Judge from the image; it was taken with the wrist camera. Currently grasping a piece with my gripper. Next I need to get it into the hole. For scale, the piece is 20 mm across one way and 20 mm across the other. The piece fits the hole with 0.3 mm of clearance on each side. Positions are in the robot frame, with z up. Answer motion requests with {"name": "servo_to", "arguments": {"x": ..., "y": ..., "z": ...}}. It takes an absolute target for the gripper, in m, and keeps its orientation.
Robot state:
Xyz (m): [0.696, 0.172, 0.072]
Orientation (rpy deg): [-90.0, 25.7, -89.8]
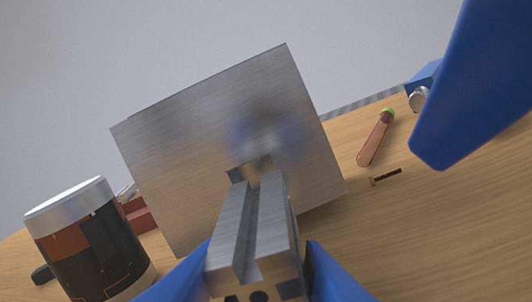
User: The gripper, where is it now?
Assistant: [0.696, 0.172, 0.072]
